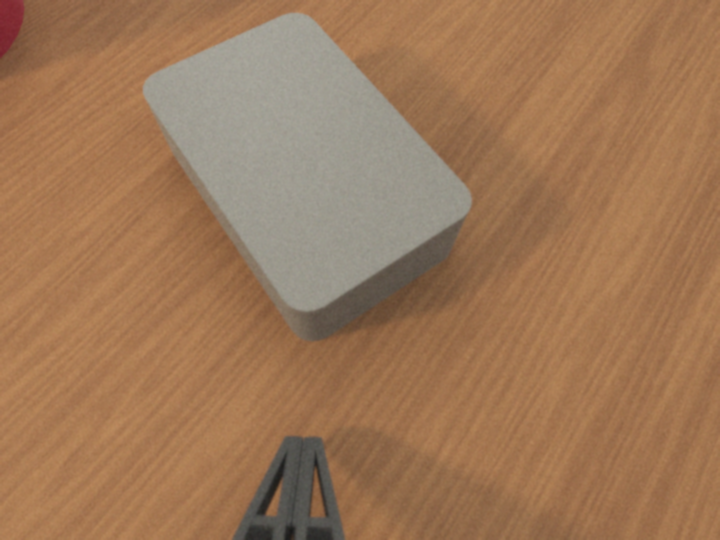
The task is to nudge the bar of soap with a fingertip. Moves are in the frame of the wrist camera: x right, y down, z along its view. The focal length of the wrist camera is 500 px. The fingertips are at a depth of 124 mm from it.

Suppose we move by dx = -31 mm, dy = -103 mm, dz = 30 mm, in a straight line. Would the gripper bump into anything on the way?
Yes.
